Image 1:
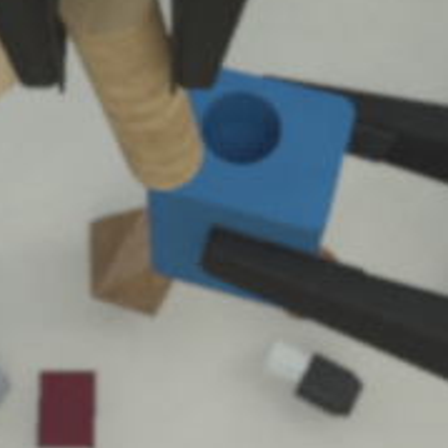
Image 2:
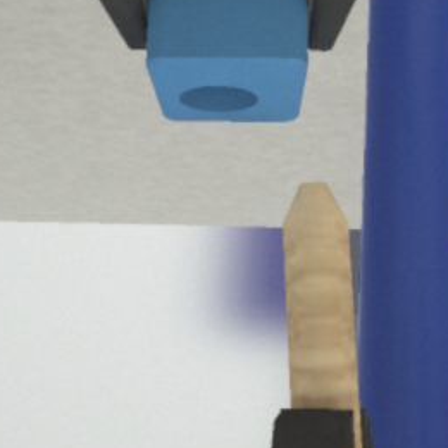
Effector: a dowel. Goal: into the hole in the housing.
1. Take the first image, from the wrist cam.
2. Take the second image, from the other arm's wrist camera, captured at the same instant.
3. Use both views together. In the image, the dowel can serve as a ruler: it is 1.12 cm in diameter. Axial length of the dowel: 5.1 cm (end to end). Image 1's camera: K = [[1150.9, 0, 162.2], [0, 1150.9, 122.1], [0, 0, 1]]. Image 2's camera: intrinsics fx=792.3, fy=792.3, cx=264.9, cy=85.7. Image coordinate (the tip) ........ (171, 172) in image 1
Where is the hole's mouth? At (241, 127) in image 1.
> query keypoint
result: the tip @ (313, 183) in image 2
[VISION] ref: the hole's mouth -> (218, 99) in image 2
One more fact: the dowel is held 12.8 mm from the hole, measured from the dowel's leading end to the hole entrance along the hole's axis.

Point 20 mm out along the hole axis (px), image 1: (247, 70)
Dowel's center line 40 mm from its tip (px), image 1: (123, 42)
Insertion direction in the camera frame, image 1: [0.01, 0.44, 0.90]
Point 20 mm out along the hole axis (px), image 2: (216, 216)
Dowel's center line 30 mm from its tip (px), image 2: (322, 364)
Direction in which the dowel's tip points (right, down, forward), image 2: [-0.04, -0.98, 0.21]
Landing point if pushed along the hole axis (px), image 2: (311, 113)
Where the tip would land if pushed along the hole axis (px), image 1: (171, 204)
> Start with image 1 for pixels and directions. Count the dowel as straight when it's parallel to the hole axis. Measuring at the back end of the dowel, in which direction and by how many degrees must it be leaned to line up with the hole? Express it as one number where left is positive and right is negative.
-8.1°
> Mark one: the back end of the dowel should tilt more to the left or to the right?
right
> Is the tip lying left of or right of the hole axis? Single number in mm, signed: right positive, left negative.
-11
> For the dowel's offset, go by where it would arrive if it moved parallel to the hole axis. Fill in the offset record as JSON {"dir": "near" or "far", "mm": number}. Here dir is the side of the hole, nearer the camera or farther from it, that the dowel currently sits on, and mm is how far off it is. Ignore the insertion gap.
{"dir": "near", "mm": 14}
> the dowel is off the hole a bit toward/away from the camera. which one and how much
toward, 14 mm
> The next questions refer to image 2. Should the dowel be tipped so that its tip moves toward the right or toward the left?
Its tip should move toward the right.
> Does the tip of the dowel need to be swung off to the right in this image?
Yes.
